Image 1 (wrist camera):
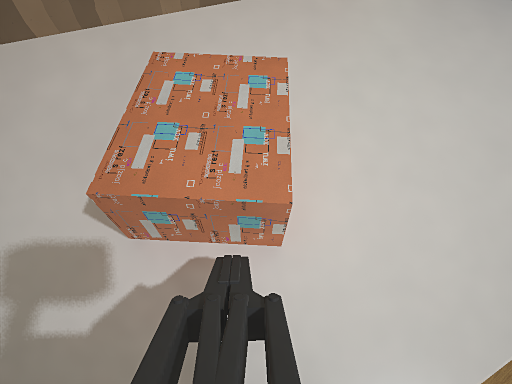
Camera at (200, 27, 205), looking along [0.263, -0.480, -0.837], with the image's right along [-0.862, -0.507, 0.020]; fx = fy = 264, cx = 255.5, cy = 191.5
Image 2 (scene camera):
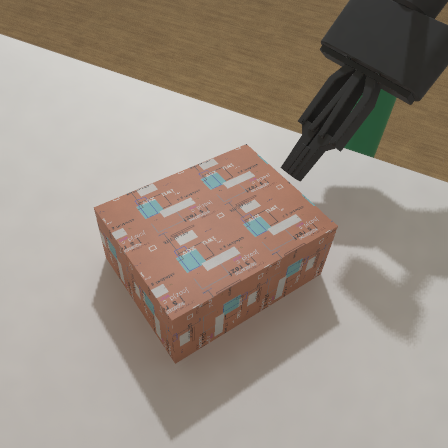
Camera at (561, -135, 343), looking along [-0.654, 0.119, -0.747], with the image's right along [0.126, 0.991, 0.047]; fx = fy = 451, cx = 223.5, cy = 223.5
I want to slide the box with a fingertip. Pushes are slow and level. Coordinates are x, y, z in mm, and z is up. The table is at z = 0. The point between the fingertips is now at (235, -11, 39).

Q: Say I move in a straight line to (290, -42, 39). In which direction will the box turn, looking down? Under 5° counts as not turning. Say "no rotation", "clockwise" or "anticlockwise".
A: clockwise

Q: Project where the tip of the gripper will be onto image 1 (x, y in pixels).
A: (193, 195)

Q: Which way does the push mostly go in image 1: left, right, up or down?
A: up
